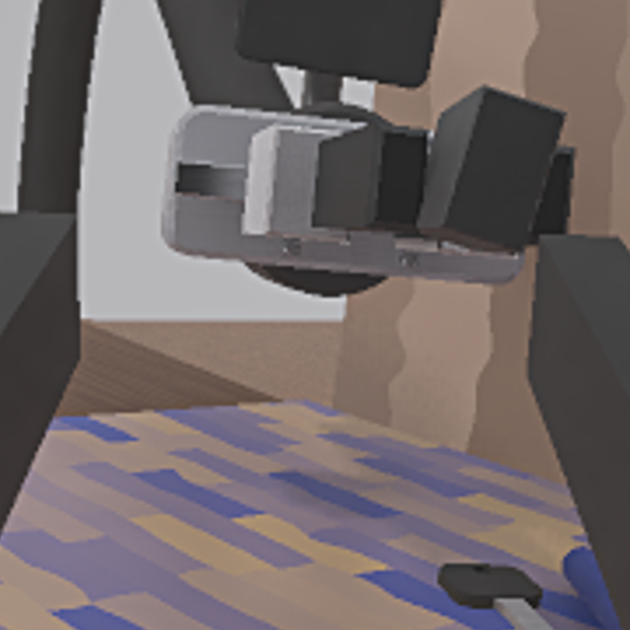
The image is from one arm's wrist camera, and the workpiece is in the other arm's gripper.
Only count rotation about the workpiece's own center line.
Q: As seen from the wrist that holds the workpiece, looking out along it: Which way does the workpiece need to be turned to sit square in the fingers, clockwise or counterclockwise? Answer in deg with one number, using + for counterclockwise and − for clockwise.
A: -12
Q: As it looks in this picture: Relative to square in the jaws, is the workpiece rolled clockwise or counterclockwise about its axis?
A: clockwise
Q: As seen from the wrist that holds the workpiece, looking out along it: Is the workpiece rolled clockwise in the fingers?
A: no
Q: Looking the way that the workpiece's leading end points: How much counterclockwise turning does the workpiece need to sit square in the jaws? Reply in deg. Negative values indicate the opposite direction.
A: -12
